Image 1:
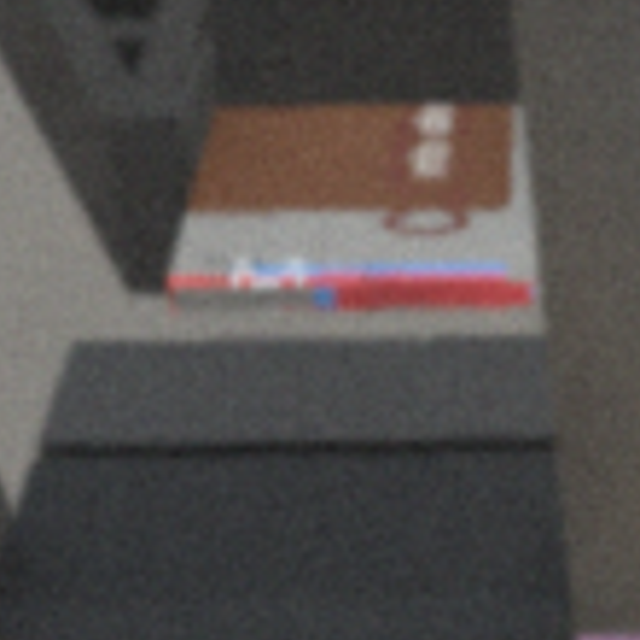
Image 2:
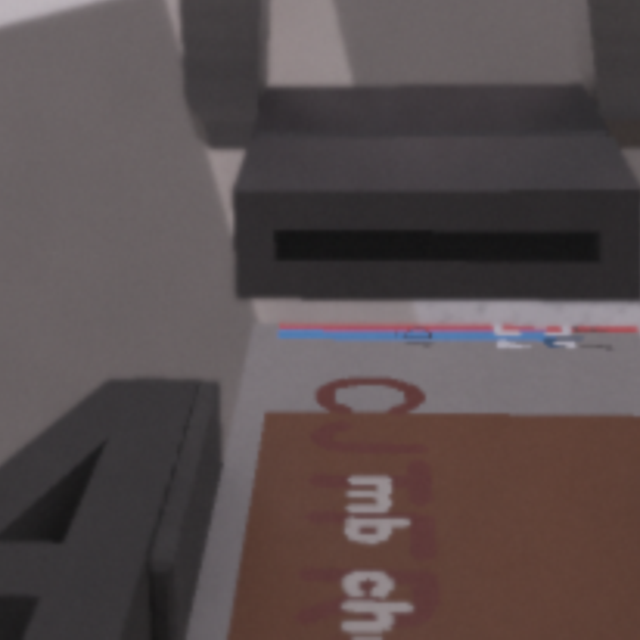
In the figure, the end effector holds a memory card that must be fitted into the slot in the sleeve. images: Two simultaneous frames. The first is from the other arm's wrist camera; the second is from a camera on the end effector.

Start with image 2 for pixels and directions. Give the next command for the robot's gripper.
It's lined up and straight, so guide it straight in.
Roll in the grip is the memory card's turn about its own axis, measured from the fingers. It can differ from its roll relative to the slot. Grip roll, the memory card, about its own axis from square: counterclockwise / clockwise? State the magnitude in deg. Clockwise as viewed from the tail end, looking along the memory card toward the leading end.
0°
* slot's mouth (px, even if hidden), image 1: x=331, y=404
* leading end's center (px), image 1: x=351, y=296
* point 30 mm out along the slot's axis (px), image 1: x=362, y=214
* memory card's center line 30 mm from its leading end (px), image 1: x=377, y=129
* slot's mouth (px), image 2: x=435, y=246
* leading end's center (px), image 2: x=443, y=339
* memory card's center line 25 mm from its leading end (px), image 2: x=468, y=578
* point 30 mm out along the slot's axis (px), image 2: x=457, y=452
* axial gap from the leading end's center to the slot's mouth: 16.1 mm
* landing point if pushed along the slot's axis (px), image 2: x=433, y=246
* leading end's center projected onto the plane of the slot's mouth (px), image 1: x=333, y=404
